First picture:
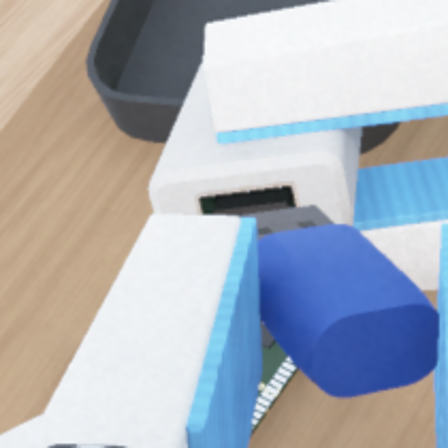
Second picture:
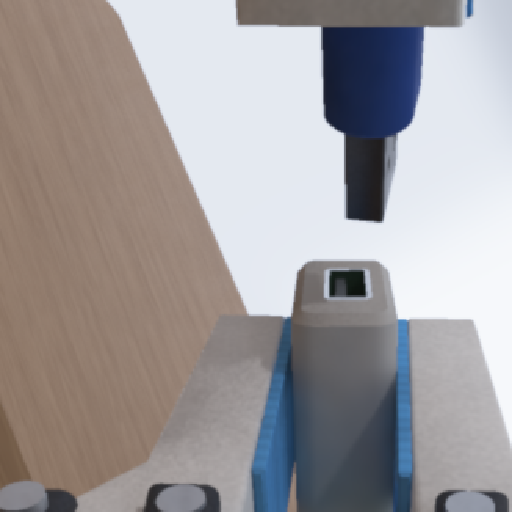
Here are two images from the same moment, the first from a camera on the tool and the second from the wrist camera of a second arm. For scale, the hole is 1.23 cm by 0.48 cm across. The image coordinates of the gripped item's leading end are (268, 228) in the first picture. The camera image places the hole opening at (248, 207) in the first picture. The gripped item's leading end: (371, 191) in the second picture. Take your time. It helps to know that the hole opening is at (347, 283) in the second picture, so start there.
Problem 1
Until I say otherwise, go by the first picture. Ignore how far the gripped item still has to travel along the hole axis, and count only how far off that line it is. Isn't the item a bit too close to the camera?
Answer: Yes
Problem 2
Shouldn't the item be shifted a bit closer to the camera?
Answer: No
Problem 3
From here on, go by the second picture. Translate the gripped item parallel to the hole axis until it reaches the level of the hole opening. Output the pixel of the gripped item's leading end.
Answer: (370, 294)
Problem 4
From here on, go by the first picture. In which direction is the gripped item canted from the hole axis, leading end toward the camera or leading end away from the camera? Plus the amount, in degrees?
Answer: away, 10°
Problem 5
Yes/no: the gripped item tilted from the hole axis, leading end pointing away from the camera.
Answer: yes
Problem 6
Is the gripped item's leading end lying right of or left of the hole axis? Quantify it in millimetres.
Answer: right, 3 mm
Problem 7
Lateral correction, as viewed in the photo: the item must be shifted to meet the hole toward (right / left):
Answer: Left
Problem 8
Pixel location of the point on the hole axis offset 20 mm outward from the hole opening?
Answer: (228, 283)
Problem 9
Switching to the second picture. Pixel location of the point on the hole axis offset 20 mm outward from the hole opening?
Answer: (346, 124)
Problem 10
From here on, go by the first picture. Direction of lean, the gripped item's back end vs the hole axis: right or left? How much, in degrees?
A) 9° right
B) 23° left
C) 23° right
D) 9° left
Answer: C
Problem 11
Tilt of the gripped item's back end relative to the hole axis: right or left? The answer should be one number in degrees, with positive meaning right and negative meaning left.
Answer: 23
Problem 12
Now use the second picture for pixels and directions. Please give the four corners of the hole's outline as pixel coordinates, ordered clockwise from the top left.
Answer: (329, 270), (364, 270), (367, 298), (328, 298)
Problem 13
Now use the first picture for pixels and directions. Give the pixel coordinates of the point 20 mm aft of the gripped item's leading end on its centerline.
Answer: (331, 296)
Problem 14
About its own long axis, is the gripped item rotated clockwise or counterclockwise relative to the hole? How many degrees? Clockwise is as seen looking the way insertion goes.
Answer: clockwise, 10°
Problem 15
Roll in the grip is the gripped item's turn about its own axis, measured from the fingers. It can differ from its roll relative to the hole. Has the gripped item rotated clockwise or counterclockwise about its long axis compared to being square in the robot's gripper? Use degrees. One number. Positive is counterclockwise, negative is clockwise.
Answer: 0
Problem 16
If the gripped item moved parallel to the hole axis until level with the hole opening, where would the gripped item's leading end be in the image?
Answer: (279, 182)
